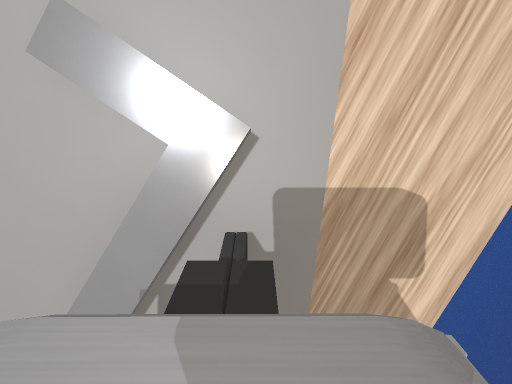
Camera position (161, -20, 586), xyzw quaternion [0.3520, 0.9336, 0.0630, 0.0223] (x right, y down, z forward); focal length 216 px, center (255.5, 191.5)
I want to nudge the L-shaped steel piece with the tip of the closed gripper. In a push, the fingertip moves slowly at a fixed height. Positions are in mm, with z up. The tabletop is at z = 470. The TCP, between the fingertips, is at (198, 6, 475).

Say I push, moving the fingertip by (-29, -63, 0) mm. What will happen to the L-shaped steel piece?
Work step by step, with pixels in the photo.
The push goes from (236, 245) to (194, 116).
In the photo, it goes mostly up.
The center of mass is at (144, 179).
The push's line passes right of the center of mass.
Pushing up, right of the center of mass, turns it counterclockwise.
Answer: It slides, and turns counterclockwise by about 20° (seen from above).

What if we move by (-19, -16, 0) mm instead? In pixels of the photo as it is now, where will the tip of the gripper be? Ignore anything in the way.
(244, 200)

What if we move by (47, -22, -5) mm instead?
(150, 267)

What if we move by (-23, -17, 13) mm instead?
(246, 198)

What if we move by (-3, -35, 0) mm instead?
(195, 192)
